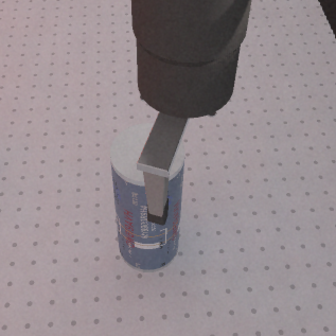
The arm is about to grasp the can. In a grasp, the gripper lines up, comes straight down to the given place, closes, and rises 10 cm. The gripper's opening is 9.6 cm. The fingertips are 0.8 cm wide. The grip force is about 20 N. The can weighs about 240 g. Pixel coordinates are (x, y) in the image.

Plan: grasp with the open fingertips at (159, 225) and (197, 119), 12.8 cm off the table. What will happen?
It slips out as the fingers close.
